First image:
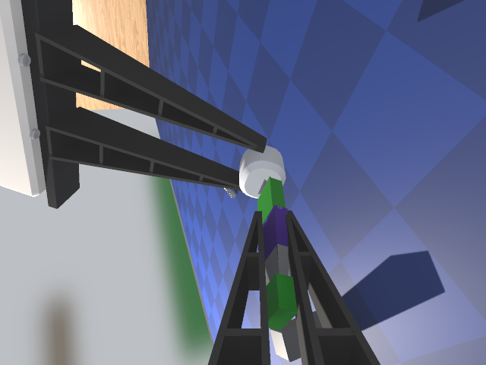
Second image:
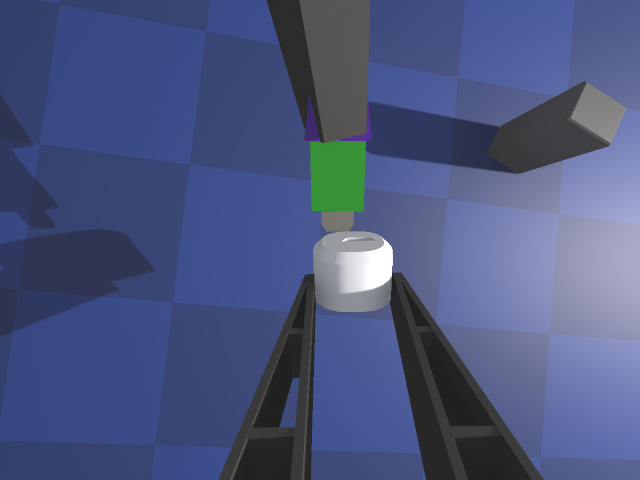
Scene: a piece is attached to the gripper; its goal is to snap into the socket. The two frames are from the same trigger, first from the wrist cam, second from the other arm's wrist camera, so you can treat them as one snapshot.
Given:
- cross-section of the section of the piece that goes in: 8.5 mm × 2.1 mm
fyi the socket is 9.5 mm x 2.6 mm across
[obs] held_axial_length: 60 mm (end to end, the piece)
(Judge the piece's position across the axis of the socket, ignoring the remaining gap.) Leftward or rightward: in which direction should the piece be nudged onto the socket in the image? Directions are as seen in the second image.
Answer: Rightward

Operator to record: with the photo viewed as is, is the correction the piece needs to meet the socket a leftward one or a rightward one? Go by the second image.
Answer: Rightward

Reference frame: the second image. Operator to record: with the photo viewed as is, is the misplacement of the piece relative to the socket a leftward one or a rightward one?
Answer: Leftward
